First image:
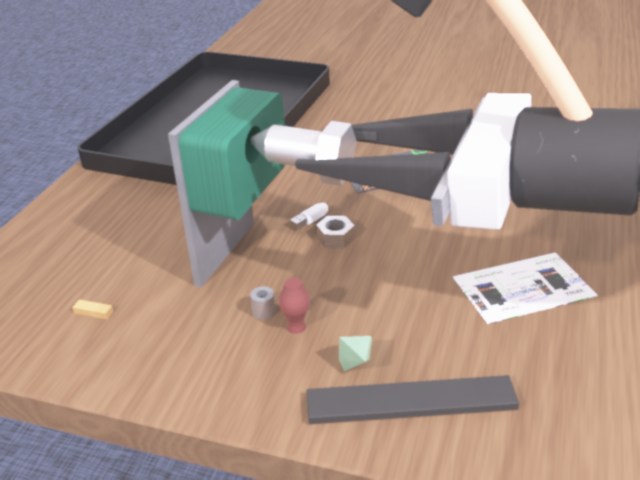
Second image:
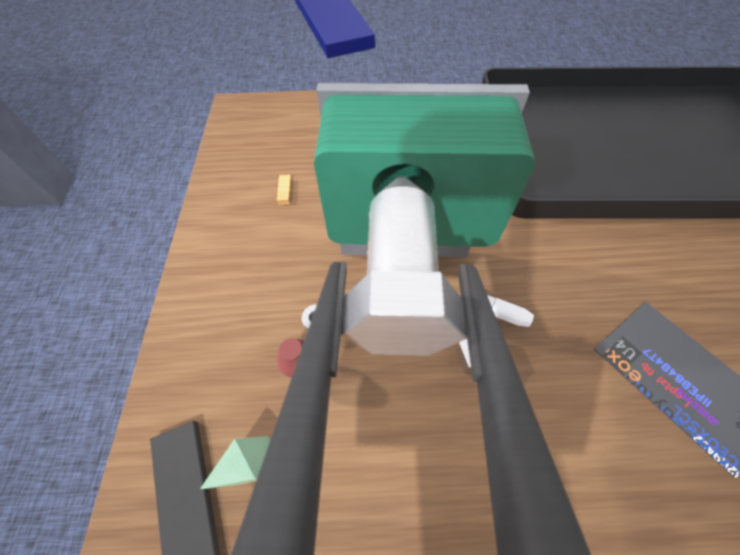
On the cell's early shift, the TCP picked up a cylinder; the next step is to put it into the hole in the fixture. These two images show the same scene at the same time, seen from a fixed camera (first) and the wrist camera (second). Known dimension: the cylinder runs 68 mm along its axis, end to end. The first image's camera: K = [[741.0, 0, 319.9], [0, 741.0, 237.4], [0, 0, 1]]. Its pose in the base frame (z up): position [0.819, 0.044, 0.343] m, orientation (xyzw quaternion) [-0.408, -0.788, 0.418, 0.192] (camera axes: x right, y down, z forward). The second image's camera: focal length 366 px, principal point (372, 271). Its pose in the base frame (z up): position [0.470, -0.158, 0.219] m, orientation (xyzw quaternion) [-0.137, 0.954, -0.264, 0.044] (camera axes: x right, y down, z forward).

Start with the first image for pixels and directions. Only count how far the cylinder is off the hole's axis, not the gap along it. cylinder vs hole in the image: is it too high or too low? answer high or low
high
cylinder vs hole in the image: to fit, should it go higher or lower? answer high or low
low
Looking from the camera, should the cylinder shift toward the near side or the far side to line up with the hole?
Far side
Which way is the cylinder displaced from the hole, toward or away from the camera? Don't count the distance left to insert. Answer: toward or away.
toward
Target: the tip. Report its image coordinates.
(252, 140)
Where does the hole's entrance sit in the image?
(253, 144)
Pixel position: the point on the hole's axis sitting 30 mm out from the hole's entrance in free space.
(293, 151)
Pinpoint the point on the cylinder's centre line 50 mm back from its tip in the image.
(321, 151)
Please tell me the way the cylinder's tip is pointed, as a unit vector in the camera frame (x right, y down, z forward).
[-0.93, -0.19, 0.32]
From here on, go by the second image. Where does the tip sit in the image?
(401, 181)
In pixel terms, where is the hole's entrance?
(402, 187)
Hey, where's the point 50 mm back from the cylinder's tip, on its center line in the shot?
(402, 288)
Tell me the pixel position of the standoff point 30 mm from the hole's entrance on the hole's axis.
(403, 246)
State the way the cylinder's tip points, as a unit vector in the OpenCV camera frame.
[0.03, -0.86, 0.51]
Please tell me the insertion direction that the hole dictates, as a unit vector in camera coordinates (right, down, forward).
[0.03, -0.86, 0.51]
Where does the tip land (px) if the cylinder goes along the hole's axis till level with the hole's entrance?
(401, 181)
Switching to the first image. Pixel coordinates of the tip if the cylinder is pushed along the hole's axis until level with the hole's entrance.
(252, 140)
